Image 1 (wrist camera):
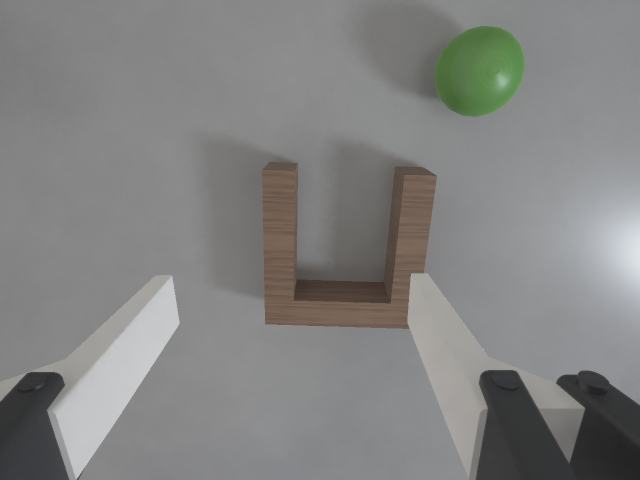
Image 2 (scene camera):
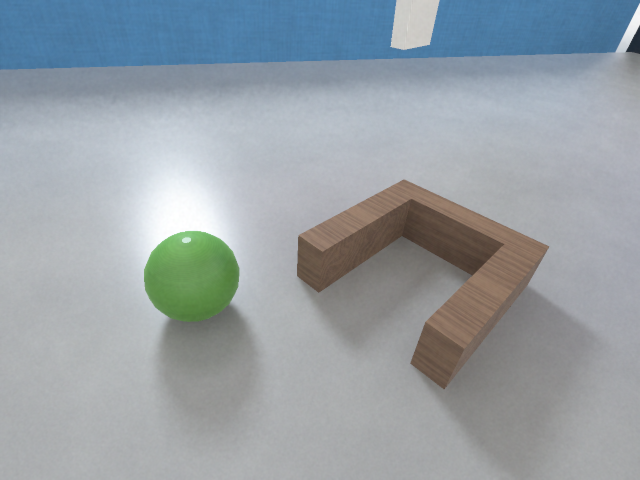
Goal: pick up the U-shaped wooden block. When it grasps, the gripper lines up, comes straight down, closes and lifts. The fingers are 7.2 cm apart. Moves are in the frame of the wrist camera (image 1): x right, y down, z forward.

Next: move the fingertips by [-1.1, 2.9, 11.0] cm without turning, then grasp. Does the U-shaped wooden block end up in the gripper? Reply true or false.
false

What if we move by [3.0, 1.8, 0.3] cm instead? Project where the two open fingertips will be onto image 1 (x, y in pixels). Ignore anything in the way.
[273, 354] and [500, 353]

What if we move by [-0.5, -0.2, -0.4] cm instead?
[153, 294] and [394, 292]
